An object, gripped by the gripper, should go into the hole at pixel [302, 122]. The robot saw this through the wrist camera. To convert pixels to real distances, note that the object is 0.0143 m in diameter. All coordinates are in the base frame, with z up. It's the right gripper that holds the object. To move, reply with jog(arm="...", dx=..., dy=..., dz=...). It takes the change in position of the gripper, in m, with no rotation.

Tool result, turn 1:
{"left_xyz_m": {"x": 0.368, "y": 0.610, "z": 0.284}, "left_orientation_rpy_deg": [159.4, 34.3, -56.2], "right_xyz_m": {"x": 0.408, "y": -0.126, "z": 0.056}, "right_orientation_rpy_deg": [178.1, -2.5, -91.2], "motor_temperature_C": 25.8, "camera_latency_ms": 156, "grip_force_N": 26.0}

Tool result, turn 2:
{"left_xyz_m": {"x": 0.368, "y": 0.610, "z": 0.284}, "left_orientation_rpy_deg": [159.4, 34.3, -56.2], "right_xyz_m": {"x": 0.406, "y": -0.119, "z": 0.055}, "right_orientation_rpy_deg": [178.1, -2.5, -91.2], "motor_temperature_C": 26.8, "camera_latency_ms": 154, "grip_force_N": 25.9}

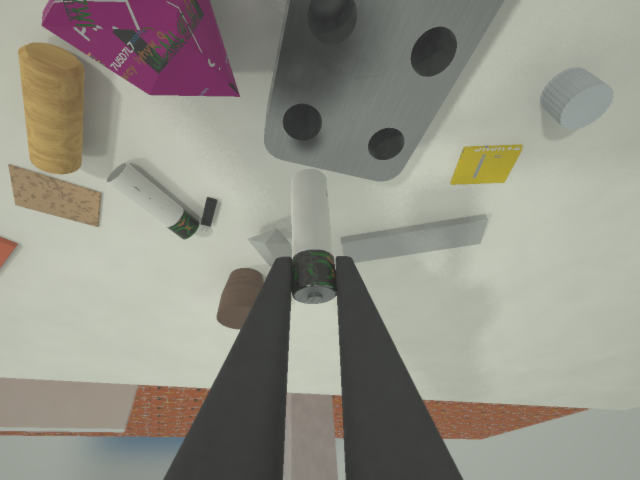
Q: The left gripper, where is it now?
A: {"x": 0.368, "y": 0.610, "z": 0.284}
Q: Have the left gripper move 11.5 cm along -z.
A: jog(arm="left", dx=0.000, dy=0.000, dz=-0.115)
